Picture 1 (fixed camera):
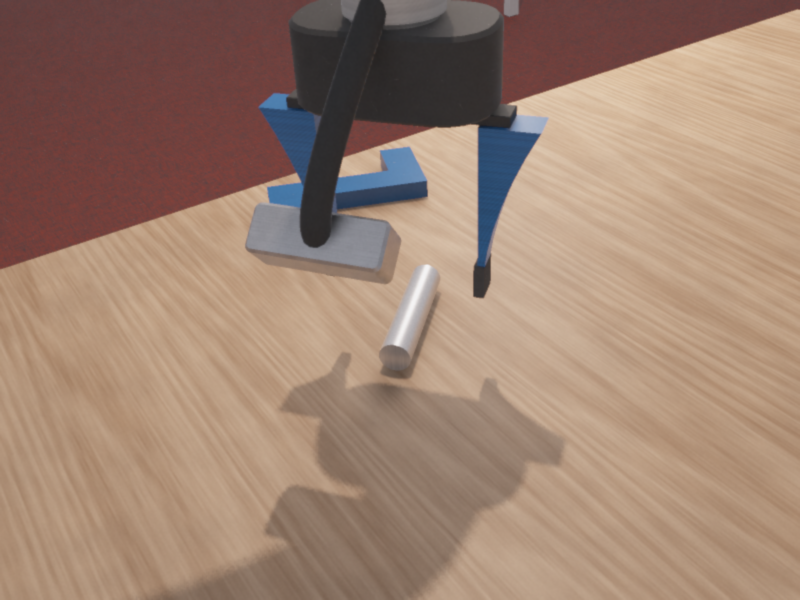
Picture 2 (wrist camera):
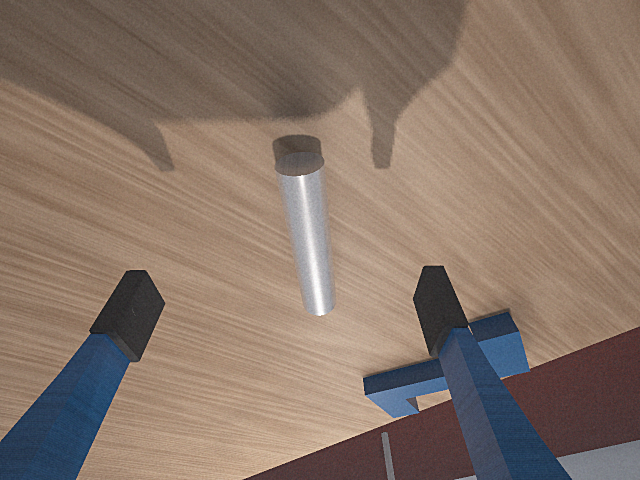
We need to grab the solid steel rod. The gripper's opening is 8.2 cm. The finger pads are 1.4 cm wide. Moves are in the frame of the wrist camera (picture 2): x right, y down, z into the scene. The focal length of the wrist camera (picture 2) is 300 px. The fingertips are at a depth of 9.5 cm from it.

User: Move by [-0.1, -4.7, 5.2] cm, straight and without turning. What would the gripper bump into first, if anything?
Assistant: The table

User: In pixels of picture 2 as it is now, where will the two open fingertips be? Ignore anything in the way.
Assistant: [213, 174] and [380, 172]

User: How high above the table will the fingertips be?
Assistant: -1.7 cm
